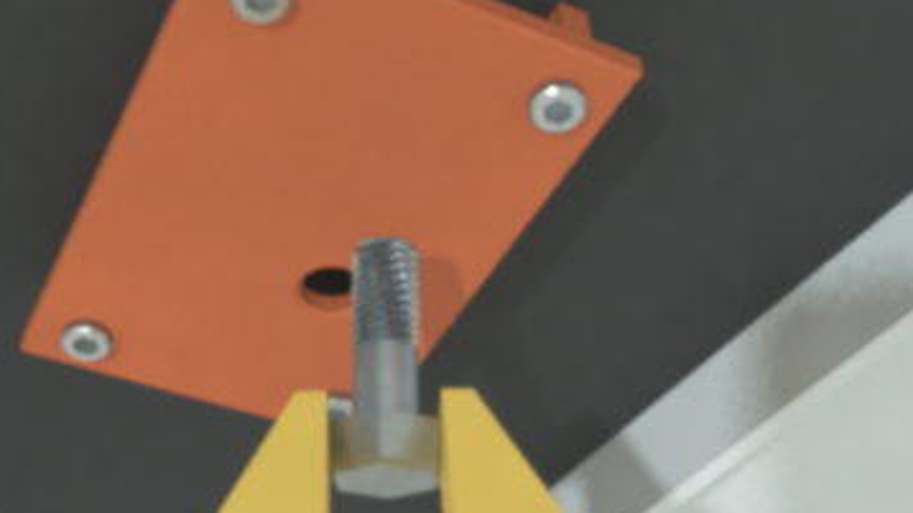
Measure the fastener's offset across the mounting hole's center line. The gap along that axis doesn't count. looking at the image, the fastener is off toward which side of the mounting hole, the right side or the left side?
the right side
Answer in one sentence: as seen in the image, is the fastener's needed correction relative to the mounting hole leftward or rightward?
Its needed correction is leftward.
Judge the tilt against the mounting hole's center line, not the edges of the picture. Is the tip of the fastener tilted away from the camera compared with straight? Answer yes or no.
no
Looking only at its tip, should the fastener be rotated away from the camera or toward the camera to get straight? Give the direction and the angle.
Away from the camera, 18°
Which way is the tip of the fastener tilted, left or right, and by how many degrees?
Right, 2 degrees
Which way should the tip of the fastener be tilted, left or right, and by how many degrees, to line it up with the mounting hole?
Left, 2 degrees
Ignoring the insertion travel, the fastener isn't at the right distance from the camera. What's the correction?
Move it farther from the camera.
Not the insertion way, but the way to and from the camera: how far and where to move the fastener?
14.0 mm farther from the camera
